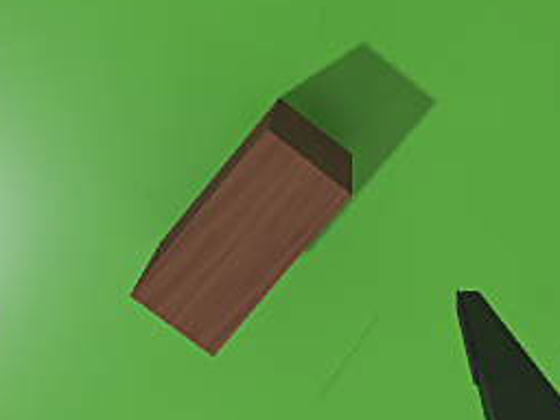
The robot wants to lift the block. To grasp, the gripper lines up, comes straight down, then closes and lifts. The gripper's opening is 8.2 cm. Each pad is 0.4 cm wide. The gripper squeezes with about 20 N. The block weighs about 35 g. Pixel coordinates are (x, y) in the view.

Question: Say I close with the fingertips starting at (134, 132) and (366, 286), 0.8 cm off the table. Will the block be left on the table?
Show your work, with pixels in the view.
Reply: Way in: clear.
The fingers overlap it by 2.7 cm from their tips.
Width at the pads: 2.7 cm
Once gripped, the pads press on it head-on.
Weight: about 35 g
Center of mass: (247, 221), 0.1 cm horizontally from the middle of where it's gripped
The pads can hold that.
Answer: No.
